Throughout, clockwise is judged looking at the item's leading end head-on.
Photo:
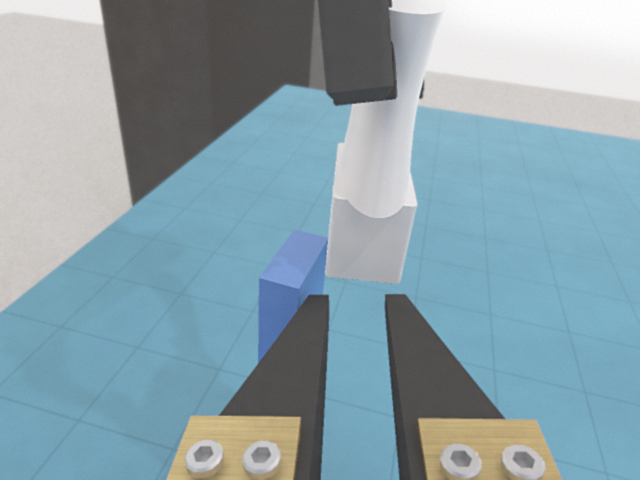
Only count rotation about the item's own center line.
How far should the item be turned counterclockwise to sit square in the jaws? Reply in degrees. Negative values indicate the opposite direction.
16
